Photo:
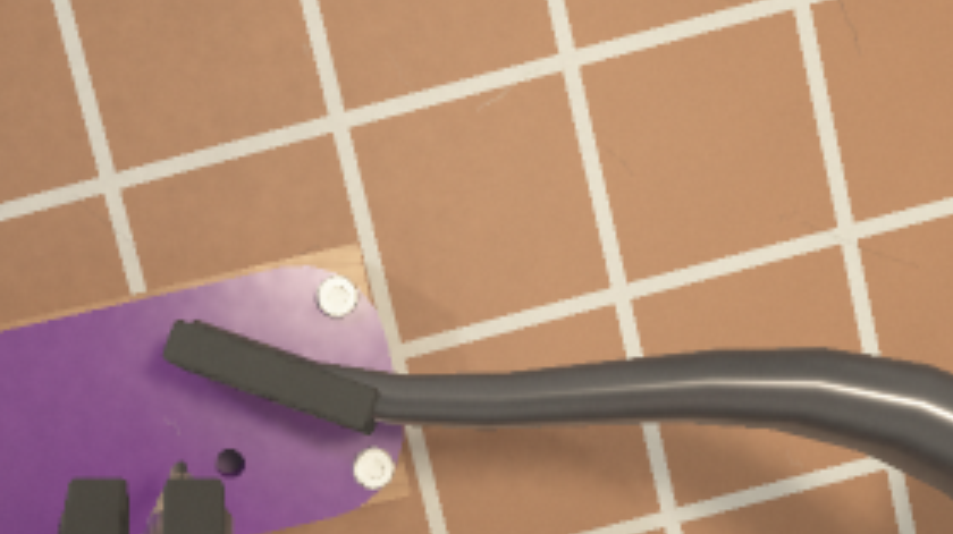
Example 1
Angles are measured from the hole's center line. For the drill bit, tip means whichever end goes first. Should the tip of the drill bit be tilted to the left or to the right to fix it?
The tip should be tilted to the left.

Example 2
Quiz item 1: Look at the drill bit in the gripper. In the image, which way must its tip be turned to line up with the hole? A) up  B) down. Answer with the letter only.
B

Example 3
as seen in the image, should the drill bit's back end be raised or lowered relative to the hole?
it should be raised.

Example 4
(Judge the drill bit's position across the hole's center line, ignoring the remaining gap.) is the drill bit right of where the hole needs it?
no

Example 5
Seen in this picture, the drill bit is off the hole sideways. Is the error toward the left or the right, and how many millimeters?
Toward the left, 6.4 mm
